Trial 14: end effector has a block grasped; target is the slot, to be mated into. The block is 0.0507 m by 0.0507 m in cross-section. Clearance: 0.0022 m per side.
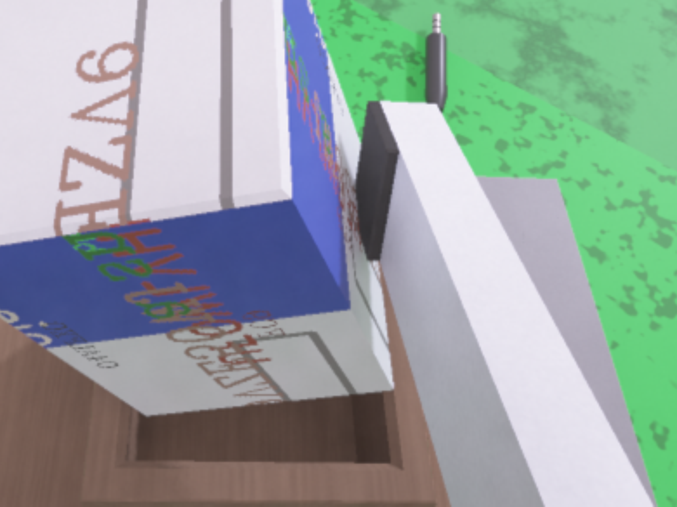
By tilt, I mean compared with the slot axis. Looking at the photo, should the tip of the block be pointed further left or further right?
It should be pointed further left.
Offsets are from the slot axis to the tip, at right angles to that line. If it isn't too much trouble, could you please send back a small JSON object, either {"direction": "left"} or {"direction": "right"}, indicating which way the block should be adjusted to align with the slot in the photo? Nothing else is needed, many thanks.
{"direction": "right"}
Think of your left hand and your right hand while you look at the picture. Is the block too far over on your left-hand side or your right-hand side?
It's too far over on the left-hand side.
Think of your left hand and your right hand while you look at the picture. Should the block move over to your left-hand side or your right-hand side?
It should move over to the right-hand side.
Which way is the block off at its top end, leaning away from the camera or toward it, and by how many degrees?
Toward the camera, 8°
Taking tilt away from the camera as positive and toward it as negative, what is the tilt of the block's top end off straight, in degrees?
-8°
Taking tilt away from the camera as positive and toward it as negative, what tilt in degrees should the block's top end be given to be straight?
+8°
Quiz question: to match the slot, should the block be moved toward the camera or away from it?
Toward it
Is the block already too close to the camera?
No
